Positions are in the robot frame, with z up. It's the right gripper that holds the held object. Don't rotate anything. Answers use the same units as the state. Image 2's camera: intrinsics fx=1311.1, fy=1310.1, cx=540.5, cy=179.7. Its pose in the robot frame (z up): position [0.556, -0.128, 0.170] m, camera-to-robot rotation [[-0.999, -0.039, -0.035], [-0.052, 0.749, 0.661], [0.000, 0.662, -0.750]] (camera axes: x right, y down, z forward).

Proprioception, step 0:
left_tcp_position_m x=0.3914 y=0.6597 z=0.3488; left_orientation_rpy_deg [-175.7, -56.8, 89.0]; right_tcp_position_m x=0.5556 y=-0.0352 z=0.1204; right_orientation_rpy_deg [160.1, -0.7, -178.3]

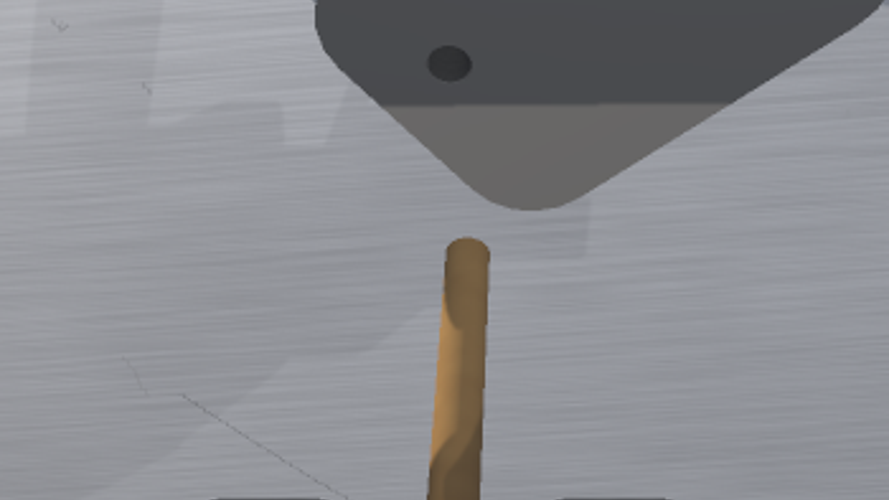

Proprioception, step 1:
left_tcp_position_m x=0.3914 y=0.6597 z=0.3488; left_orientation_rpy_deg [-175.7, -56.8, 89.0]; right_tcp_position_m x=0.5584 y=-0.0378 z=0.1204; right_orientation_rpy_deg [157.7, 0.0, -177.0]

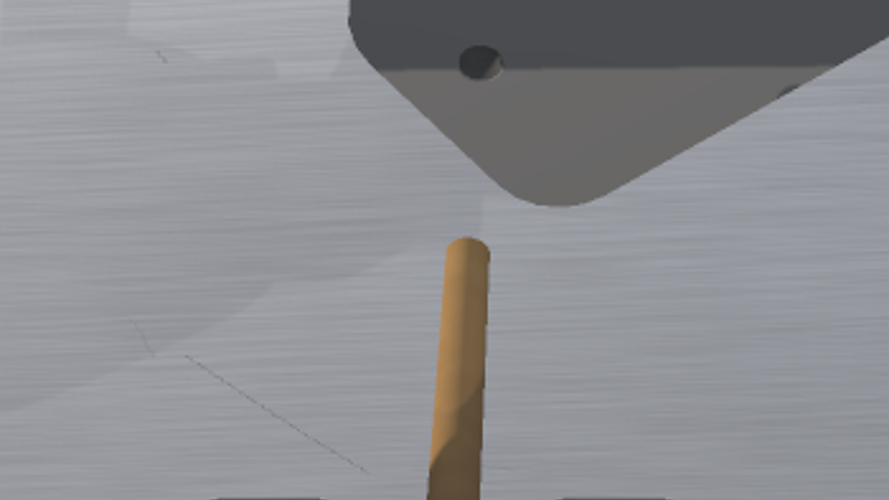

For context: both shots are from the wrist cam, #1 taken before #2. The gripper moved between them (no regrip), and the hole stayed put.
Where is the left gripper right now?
x=0.3914 y=0.6597 z=0.3488
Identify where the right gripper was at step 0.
x=0.5556 y=-0.0352 z=0.1204
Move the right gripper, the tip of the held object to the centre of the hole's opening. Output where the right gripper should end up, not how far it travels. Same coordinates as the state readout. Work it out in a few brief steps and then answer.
Now at x=0.5584 y=-0.0378 z=0.1204
Move by x=-0.0002 y=0.0003 z=-0.0308
x: 0.5584 - 0.0002 = 0.5582
y: -0.0378 + 0.0003 = -0.0375
z: 0.1204 - 0.0308 = 0.0896
=> x=0.5582 y=-0.0375 z=0.0896
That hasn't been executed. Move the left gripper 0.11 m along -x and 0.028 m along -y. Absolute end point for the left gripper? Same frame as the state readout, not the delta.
x=0.2814 y=0.6317 z=0.3488
